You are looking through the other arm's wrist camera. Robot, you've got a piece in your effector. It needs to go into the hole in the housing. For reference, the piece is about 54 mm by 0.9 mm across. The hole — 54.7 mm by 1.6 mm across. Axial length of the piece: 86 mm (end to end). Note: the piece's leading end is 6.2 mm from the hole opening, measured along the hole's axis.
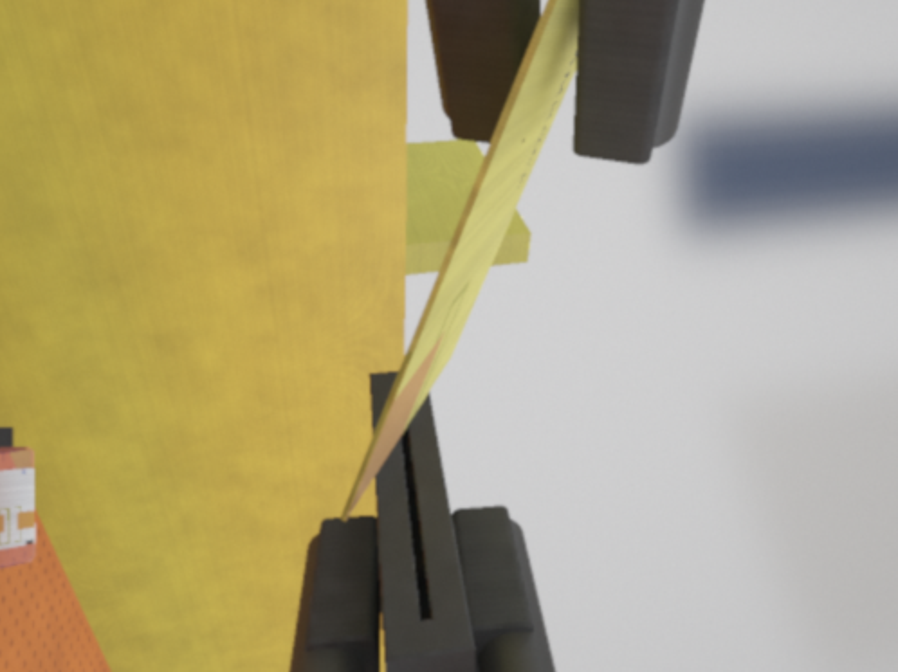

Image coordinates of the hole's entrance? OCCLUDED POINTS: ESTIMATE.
(409, 478)

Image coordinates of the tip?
(406, 423)

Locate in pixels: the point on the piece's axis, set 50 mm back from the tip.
(513, 167)

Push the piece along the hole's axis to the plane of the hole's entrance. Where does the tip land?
(407, 450)

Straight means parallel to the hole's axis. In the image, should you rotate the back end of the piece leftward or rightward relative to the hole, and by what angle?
Leftward, 21°

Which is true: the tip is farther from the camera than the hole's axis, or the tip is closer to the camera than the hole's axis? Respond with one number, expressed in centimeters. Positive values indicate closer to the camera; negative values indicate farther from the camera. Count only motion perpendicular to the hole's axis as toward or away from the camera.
-0.72

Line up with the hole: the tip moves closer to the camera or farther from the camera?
Closer

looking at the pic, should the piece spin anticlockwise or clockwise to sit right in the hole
anticlockwise

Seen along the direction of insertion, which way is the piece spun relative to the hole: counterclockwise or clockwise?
It's spun clockwise.

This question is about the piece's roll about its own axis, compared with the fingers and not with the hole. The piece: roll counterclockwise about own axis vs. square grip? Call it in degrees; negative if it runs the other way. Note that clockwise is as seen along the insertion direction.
1
